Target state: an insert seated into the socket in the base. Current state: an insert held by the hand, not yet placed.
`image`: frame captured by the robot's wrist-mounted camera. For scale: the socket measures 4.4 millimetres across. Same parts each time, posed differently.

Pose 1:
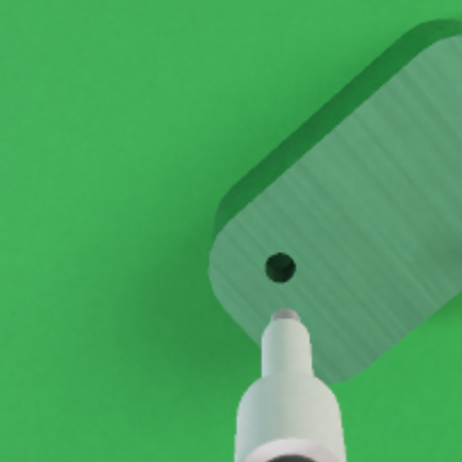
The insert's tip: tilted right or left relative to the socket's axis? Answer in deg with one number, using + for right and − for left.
1
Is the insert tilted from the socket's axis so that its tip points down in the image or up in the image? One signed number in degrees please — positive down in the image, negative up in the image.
0
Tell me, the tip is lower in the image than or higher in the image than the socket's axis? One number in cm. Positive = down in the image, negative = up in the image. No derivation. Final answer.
0.20
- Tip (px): (285, 322)
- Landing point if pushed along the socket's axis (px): (282, 281)
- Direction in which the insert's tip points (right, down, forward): [-0.02, -0.41, 0.91]

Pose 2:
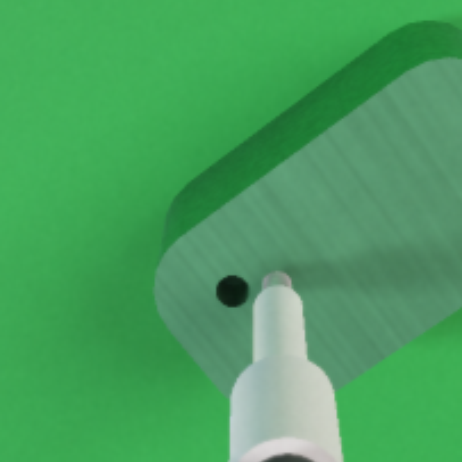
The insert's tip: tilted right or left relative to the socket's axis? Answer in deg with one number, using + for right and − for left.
0
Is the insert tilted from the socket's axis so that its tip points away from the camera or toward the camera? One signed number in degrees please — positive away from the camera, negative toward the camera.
0
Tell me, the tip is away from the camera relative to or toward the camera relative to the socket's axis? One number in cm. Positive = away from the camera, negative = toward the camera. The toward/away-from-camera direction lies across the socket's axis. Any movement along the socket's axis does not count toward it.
-0.17
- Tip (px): (276, 285)
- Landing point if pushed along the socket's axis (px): (276, 279)
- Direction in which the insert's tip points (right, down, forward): [-0.03, -0.49, 0.87]

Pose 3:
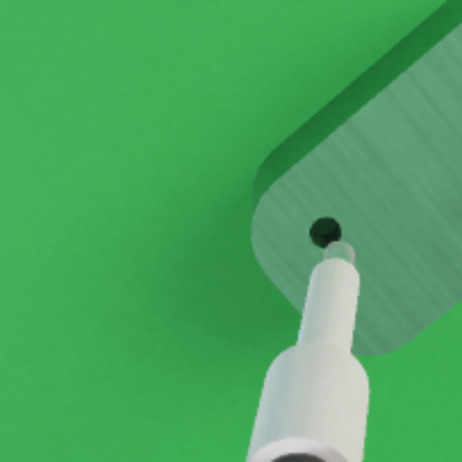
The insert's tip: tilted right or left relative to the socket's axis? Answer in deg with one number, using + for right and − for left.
7
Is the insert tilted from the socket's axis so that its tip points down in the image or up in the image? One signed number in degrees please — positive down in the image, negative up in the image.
-9
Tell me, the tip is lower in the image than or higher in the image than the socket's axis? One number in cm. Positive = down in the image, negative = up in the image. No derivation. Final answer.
-0.09
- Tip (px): (339, 254)
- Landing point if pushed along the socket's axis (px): (333, 226)
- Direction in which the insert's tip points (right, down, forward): [0.10, -0.55, 0.83]

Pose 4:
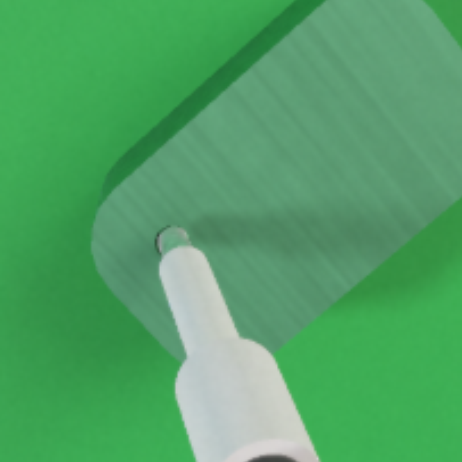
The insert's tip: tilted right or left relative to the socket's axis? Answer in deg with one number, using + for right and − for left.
-9
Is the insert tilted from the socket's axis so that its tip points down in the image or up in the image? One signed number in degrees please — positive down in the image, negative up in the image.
-12
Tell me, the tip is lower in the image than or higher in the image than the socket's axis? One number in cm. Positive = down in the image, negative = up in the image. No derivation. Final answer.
-0.11
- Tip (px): (172, 240)
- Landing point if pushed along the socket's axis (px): (172, 234)
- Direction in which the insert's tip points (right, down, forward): [-0.23, -0.57, 0.79]

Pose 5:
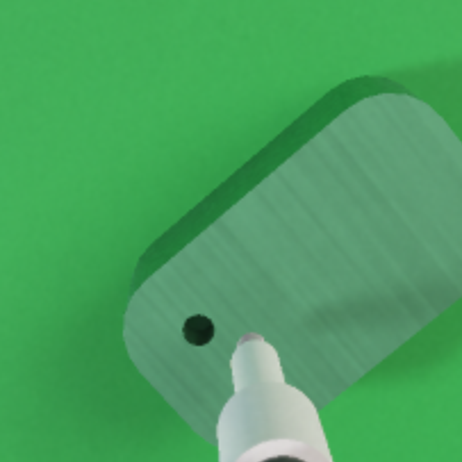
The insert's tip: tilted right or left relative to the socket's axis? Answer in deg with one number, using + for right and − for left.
-1
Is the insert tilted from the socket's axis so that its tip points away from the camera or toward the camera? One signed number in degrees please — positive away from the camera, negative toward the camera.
1
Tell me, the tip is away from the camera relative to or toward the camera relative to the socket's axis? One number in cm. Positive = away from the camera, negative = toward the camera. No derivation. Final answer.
0.03
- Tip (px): (251, 346)
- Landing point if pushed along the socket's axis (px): (249, 329)
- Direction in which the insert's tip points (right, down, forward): [-0.08, -0.36, 0.93]

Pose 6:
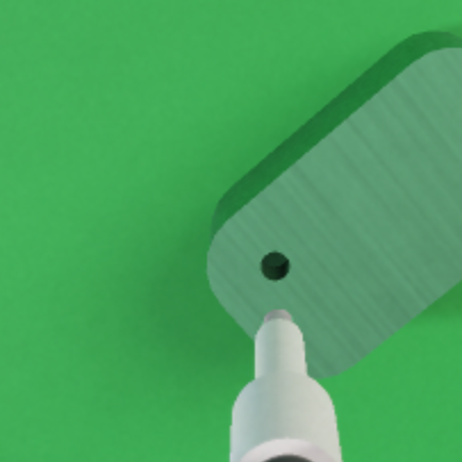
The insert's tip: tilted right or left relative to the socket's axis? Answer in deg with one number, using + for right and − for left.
0
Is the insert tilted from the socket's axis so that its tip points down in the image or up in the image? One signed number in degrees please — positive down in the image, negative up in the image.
0
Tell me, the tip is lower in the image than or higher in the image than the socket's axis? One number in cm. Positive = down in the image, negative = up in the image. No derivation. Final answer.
0.00
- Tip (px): (278, 322)
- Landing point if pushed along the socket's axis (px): (275, 266)
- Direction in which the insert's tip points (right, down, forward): [-0.03, -0.41, 0.91]

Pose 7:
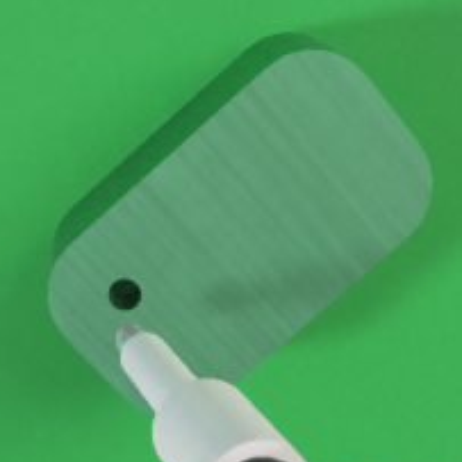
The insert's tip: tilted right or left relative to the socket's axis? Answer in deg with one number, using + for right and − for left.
-11
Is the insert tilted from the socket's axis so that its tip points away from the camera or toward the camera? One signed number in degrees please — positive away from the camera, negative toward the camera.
0
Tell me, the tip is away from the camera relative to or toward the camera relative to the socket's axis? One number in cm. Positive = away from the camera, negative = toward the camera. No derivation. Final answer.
0.29
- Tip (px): (130, 338)
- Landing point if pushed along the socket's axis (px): (127, 315)
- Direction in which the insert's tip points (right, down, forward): [-0.32, -0.37, 0.87]

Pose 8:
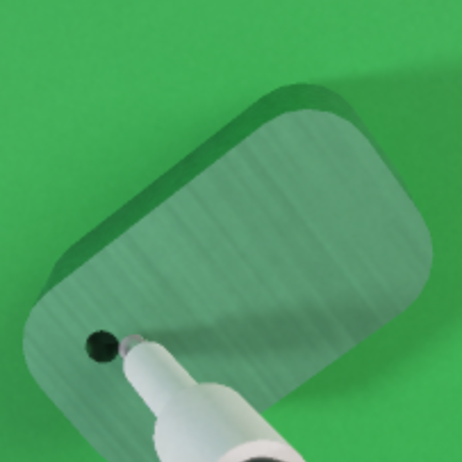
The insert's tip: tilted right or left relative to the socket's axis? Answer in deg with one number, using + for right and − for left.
-15
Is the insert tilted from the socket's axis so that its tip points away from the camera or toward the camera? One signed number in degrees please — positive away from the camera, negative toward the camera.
8
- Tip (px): (133, 348)
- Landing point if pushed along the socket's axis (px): (134, 347)
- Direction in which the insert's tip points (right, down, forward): [-0.32, -0.35, 0.88]
